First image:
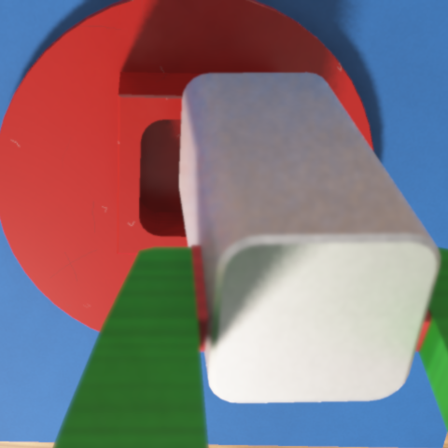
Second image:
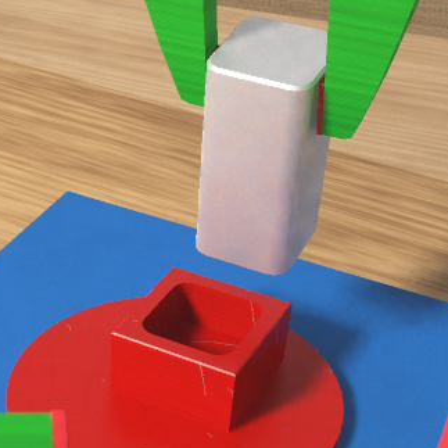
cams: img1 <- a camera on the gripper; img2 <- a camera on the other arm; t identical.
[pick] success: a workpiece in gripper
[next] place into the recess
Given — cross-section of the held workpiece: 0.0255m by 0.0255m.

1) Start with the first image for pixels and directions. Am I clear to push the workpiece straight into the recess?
Not yet. Swing the workpiece's tail end 6° toward the camera, pivoting on its tip. Shift the workpiece 11 mm left and 12 mm away from the camera. Then slide it straight in.
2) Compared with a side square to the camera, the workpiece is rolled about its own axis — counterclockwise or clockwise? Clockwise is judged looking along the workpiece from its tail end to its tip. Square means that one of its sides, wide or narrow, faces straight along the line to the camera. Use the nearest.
clockwise
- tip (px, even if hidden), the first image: [251, 141]
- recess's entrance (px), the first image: [201, 181]
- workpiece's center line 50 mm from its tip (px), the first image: [313, 310]
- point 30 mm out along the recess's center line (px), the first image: [215, 243]
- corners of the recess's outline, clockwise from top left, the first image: [141, 118], [270, 121], [257, 238], [138, 236]
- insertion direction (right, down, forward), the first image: [0.00, -0.48, 0.87]
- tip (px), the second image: [256, 238]
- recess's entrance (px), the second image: [202, 317]
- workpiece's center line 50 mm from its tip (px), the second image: [274, 64]
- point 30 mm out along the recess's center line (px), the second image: [211, 219]
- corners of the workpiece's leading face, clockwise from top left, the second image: [232, 200], [317, 224], [281, 278], [193, 251]
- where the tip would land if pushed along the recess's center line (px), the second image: [248, 296]
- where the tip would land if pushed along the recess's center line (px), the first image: [238, 112]
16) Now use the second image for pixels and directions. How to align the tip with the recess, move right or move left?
left
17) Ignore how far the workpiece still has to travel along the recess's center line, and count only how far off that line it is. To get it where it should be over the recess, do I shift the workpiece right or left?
left
